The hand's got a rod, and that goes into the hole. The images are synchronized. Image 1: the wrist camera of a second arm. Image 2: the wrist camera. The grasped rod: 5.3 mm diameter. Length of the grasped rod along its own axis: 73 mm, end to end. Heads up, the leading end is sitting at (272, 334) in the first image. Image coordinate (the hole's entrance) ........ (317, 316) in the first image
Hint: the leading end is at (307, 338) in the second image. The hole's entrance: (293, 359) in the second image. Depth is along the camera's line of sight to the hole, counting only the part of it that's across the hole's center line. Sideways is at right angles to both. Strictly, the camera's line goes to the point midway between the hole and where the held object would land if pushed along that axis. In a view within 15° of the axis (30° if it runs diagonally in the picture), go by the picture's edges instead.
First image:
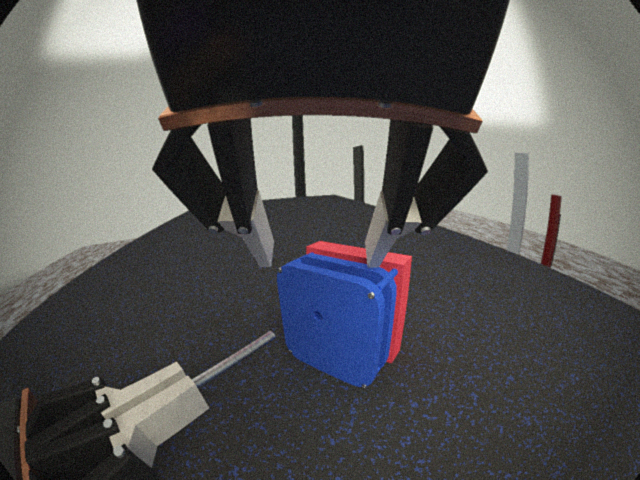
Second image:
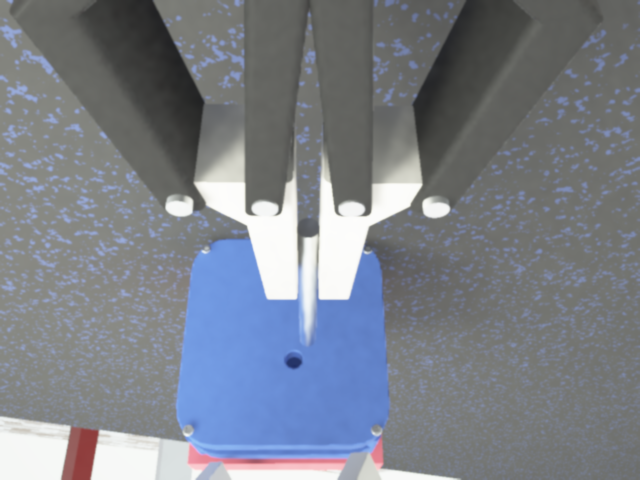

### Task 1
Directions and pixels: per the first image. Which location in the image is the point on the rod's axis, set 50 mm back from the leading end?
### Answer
(199, 381)

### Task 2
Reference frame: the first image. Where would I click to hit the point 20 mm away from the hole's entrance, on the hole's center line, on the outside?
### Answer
(298, 331)

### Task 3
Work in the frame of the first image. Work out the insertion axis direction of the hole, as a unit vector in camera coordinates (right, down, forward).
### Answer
[0.58, -0.25, 0.77]

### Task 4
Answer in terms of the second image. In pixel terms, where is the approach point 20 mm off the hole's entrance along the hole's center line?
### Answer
(292, 342)

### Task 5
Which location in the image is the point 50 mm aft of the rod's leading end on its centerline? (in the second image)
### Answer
(308, 272)

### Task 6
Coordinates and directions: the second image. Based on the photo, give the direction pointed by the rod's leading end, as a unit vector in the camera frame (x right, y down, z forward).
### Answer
[-0.02, 0.49, 0.87]

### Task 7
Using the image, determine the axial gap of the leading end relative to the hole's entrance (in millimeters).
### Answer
36 mm

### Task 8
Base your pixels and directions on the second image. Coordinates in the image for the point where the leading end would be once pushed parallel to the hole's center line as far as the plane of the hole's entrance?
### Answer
(307, 371)

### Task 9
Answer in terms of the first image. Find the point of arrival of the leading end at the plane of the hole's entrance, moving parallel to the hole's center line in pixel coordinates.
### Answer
(311, 308)

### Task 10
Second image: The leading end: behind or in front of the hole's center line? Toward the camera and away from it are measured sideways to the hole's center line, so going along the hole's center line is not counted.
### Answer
in front

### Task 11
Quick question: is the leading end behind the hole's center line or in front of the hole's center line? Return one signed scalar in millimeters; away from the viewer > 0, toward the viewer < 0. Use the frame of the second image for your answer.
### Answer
-5

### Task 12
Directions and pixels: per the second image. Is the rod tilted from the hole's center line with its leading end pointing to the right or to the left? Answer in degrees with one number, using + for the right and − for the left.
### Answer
0

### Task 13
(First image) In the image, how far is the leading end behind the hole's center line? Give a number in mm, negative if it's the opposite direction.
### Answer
1

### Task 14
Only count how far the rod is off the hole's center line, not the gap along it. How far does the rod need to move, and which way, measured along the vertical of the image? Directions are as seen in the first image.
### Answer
7 mm toward the bottom

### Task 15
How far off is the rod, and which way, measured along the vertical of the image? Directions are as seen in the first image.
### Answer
7 mm toward the top
